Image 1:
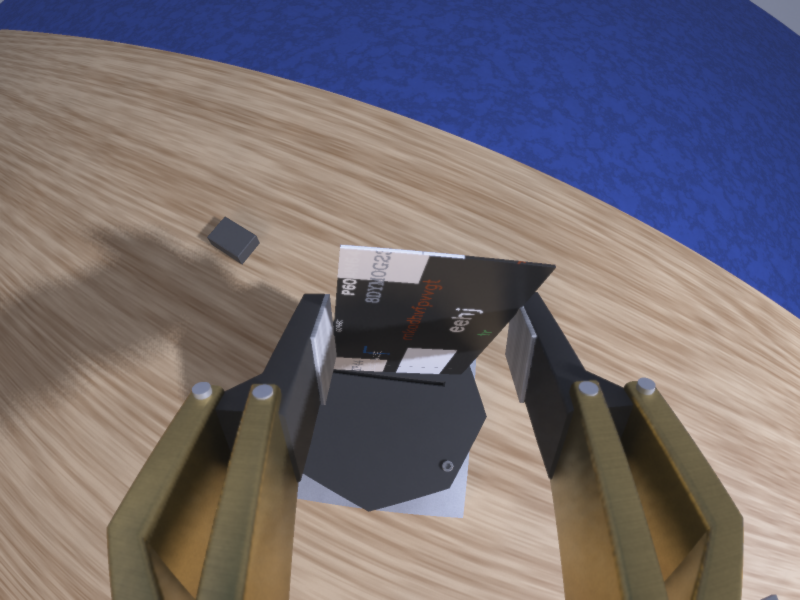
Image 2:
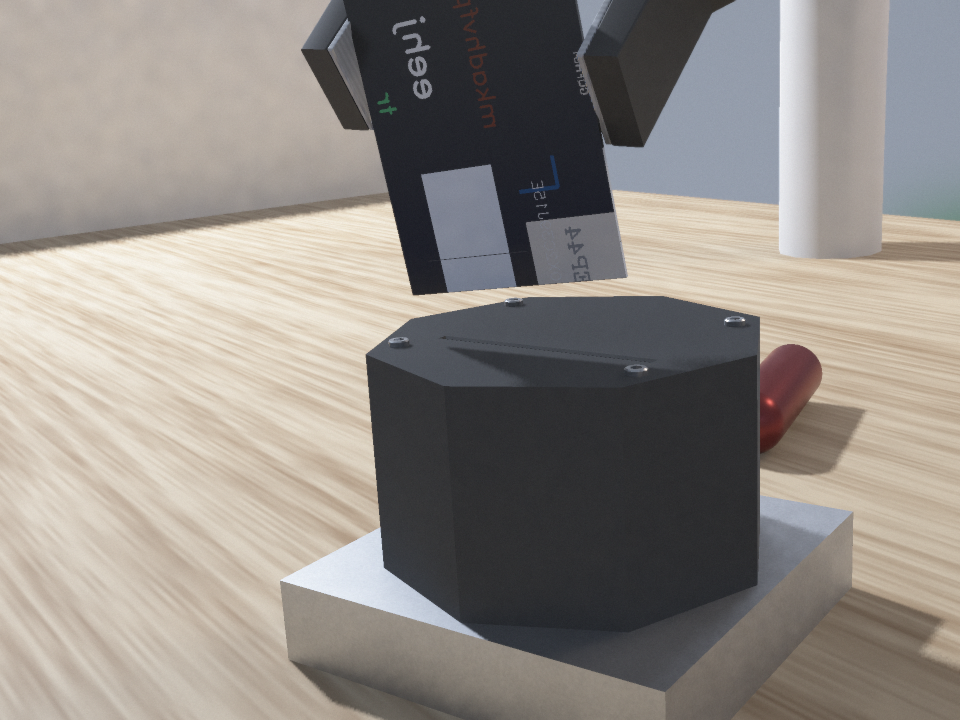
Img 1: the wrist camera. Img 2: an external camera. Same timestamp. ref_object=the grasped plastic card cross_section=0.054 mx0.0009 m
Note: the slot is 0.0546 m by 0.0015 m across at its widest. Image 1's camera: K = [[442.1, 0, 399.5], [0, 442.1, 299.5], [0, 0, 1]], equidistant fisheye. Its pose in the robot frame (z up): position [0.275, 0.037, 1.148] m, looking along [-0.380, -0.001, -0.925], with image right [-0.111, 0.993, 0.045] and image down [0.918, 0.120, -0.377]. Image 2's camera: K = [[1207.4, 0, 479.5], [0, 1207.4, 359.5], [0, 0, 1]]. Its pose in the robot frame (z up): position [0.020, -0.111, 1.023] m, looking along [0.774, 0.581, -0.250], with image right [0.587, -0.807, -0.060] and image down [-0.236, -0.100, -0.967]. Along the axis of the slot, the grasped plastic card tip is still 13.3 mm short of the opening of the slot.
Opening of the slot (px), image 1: (381, 376)
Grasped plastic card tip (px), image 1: (397, 371)
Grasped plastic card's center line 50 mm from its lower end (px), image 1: (423, 319)
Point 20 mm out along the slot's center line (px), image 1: (382, 366)
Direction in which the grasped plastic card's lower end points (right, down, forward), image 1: [-0.16, 0.46, 0.87]
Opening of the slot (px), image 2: (542, 348)
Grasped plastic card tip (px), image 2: (514, 286)
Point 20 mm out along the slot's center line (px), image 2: (537, 258)
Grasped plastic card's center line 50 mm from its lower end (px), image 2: (466, 57)
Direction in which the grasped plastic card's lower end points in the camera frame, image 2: [0.21, 0.94, 0.27]
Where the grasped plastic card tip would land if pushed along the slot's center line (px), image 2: (518, 345)
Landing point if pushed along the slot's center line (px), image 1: (396, 378)
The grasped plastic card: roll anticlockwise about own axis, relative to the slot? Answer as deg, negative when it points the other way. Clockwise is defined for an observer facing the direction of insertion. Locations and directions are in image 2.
+6.4
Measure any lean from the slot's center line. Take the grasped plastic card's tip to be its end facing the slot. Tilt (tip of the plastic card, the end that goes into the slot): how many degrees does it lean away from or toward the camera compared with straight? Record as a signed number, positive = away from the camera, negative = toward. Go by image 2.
1.7°
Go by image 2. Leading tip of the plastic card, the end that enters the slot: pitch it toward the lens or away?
Toward the lens
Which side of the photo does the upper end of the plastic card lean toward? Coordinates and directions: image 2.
The left.
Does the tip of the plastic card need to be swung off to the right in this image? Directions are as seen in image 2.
No.
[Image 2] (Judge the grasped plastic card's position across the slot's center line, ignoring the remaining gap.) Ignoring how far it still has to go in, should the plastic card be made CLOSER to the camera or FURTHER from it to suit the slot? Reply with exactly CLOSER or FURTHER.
CLOSER
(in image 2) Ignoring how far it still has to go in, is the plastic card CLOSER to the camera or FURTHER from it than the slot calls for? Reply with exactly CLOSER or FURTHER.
FURTHER
